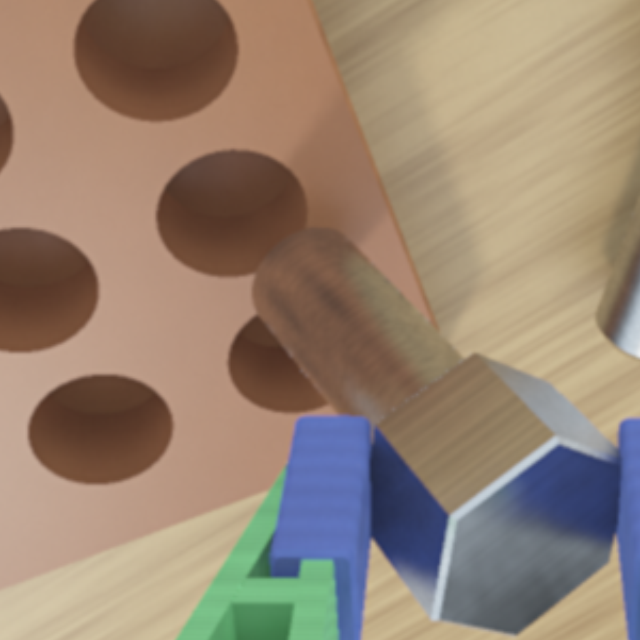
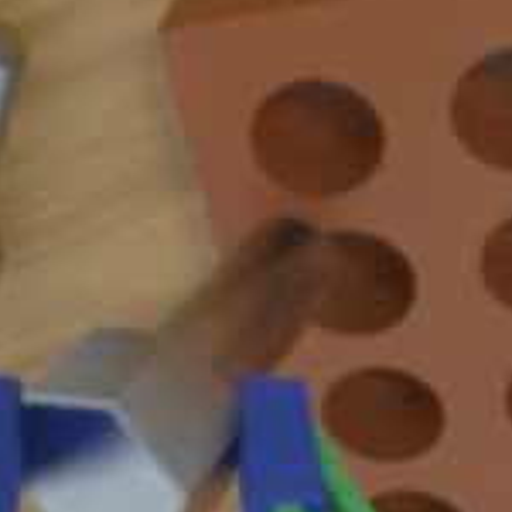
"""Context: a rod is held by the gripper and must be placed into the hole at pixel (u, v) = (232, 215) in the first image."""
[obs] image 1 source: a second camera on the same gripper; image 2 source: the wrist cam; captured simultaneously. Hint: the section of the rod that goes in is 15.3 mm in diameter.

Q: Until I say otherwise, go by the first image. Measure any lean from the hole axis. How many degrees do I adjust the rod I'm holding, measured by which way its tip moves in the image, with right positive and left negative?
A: 19°
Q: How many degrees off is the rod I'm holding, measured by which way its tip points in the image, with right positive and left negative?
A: -19°
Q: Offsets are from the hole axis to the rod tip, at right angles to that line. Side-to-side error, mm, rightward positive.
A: 7.6 mm
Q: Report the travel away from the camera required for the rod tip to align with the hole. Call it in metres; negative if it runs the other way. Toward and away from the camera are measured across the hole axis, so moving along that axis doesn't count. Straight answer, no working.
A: -0.0074
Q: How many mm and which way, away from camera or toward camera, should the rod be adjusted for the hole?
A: 7.4 mm toward the camera.
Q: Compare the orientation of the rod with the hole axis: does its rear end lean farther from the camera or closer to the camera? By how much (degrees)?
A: farther, 2°
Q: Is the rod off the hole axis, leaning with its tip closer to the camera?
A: yes
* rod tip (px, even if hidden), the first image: (300, 273)
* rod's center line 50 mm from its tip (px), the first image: (508, 509)
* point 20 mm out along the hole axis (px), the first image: (242, 302)
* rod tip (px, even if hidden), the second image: (299, 257)
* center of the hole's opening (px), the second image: (351, 284)
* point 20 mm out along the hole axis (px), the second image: (342, 366)
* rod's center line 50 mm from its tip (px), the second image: (118, 456)
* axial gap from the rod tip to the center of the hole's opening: 0.0049 m
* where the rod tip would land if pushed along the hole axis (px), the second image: (302, 239)
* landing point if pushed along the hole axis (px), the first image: (297, 252)
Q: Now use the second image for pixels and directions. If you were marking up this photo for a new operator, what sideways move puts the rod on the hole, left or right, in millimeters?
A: Right, 8.2 mm
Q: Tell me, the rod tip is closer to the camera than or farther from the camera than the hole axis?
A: closer
